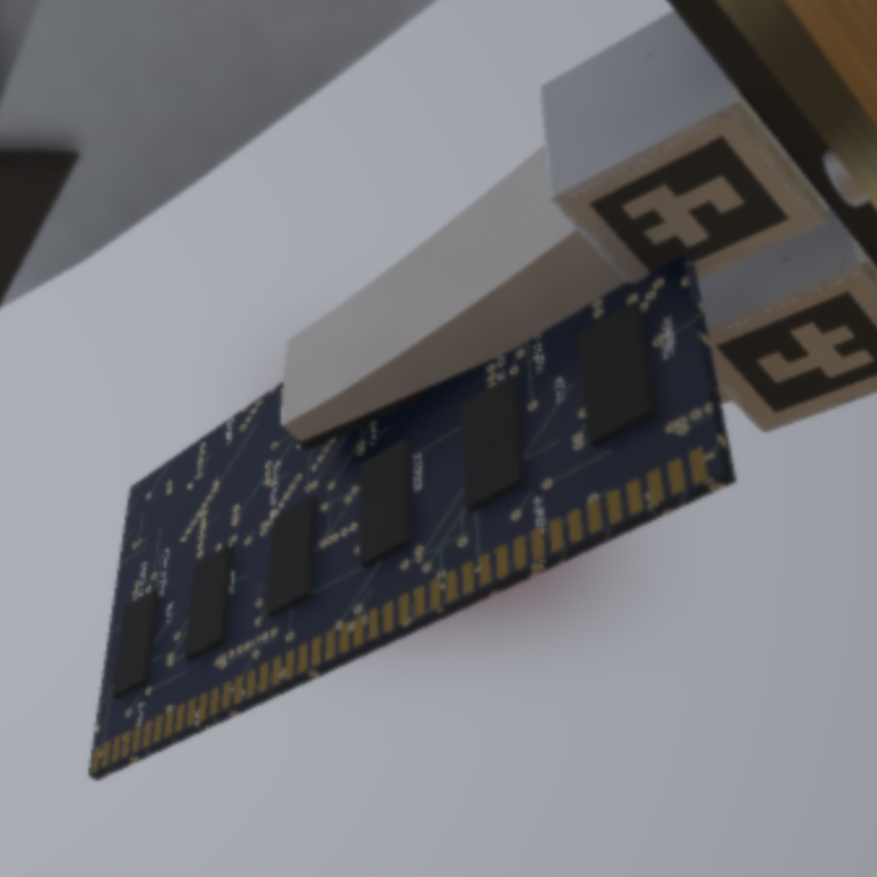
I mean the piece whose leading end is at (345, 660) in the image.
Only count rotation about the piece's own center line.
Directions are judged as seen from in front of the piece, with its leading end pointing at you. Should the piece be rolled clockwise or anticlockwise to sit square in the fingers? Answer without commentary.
clockwise
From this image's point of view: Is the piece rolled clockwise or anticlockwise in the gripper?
anticlockwise
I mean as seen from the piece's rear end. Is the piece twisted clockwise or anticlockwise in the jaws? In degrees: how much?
9° clockwise
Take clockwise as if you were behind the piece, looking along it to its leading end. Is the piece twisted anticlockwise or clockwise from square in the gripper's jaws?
clockwise
